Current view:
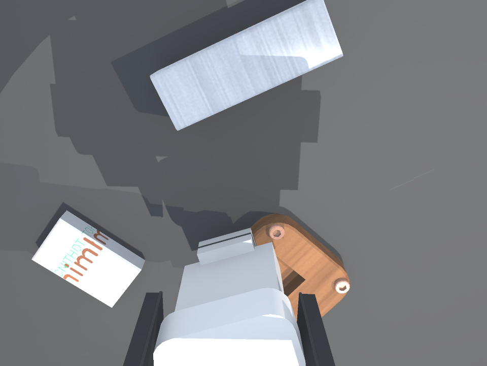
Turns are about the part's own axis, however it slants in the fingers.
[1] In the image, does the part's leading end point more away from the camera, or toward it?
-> away
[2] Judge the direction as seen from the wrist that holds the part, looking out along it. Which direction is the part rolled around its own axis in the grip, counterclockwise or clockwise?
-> counterclockwise
